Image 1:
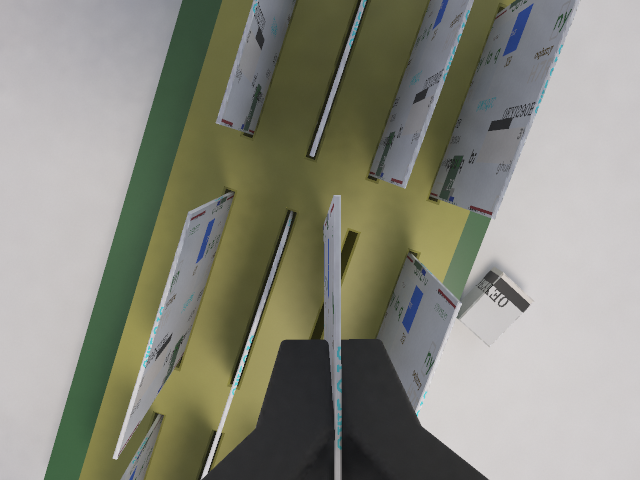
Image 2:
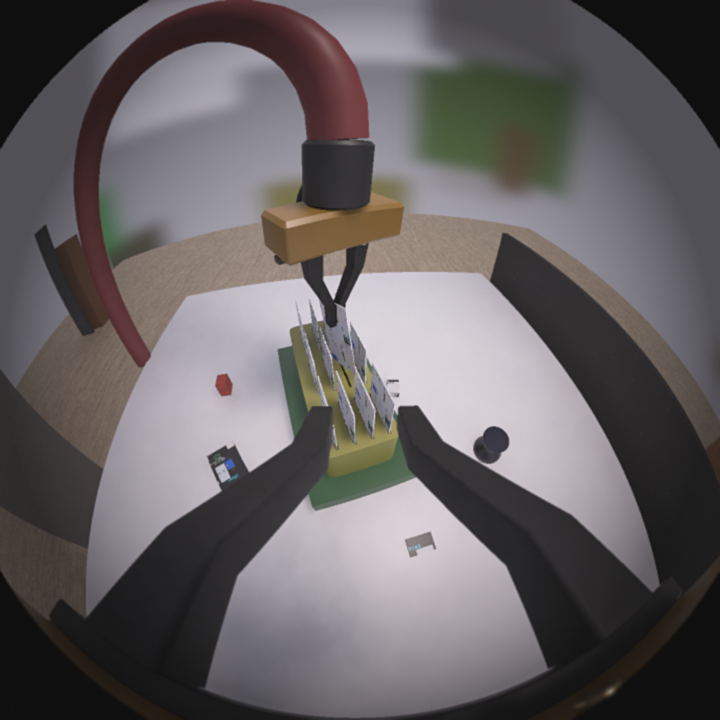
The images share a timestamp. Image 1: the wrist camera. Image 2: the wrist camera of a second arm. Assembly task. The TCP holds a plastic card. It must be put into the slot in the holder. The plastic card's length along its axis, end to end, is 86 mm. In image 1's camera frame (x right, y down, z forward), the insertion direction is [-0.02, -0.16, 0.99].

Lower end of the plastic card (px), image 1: [325, 319]
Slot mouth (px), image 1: [322, 320]
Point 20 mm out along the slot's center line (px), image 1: [323, 343]
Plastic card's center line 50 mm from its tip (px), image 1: [330, 352]
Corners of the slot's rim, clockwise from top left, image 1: [349, 230], [358, 233], [296, 406], [288, 403]
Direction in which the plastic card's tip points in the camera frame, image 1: [-0.01, 0.02, 1.00]
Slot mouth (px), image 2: [343, 370]
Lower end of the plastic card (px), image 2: [342, 365]
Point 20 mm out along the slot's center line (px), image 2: [342, 358]
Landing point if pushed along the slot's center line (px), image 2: [343, 368]
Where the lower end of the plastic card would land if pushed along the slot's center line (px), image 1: [324, 313]
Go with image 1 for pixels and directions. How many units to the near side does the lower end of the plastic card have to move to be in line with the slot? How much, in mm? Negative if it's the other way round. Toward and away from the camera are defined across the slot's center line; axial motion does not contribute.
-2
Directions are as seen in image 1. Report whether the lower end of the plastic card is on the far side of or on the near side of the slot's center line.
Near side
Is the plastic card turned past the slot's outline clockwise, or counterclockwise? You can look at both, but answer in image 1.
counterclockwise
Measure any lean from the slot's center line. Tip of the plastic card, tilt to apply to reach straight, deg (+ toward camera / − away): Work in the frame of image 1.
10°
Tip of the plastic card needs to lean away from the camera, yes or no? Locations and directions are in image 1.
No
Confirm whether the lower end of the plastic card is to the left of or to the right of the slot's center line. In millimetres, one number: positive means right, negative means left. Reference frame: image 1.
+1
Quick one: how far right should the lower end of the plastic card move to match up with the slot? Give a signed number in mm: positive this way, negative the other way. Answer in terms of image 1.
-1
